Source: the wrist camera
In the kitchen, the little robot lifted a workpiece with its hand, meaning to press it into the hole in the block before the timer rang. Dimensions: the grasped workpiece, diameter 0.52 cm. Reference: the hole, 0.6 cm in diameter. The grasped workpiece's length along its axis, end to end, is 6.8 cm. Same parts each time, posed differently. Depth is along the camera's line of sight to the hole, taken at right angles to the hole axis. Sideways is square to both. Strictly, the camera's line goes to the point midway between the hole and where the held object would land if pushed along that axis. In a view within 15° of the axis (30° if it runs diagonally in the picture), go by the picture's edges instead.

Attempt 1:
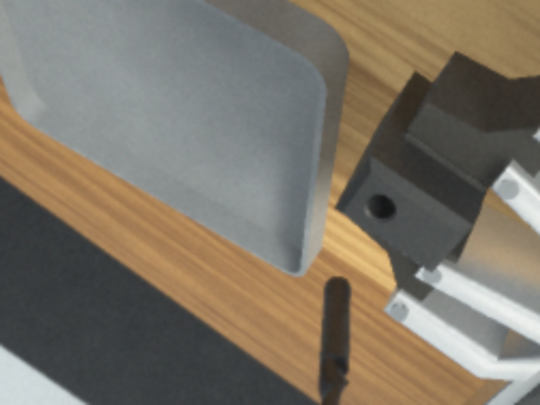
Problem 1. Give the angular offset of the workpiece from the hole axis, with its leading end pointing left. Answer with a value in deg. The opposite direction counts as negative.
+11

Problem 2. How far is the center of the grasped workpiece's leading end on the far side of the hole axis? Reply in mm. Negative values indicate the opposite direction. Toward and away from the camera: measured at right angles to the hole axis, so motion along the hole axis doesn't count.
-2

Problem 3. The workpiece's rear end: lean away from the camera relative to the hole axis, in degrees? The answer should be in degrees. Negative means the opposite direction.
-19

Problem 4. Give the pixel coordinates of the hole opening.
(380, 208)

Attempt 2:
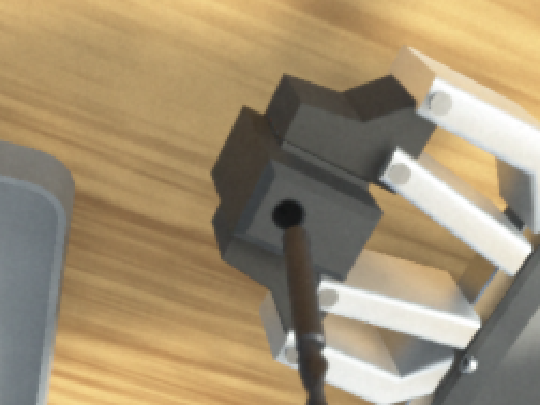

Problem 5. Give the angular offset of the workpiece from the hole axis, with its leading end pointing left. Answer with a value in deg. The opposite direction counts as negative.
-10

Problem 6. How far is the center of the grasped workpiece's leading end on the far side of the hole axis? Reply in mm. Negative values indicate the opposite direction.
0

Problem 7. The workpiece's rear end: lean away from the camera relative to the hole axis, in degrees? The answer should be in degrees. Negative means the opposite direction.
+10

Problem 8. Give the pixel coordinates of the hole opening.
(287, 216)

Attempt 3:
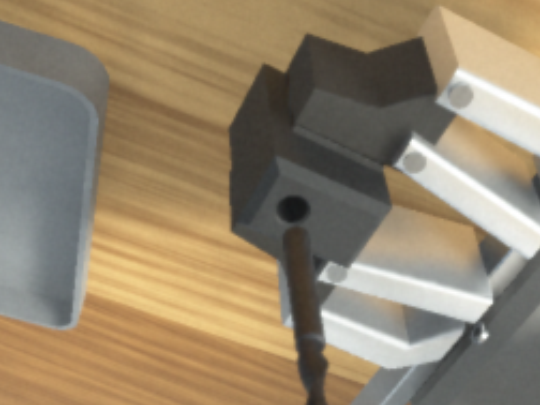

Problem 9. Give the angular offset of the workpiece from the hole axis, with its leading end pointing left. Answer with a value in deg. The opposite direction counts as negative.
0

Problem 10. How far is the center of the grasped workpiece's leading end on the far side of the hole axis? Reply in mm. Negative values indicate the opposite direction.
0

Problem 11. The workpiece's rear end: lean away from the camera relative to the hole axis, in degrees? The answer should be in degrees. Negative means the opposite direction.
0

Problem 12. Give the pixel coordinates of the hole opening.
(292, 211)

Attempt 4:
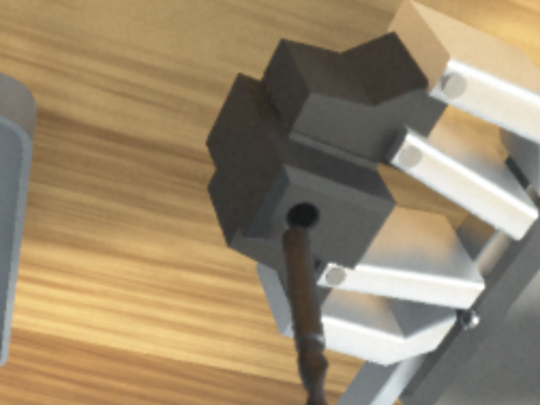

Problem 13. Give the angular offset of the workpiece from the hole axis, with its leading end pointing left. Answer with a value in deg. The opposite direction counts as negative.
-10

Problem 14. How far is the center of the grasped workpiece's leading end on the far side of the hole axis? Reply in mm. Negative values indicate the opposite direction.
0

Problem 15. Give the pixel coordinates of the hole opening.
(301, 218)
